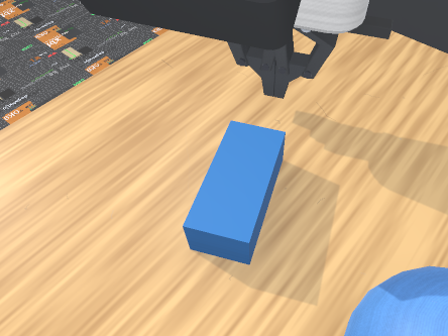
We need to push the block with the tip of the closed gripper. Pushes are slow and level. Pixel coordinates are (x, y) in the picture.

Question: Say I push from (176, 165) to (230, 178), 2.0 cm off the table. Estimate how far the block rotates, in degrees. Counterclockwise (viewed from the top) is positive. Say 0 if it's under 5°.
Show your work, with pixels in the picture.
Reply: In the picture, it goes mostly right.
The center of mass is at (239, 188). Projected to the push's height, it's at (239, 180).
The push's line passes through the center of mass.
Pushing right, through the center of mass, slides it with almost no turn.
Answer: 0
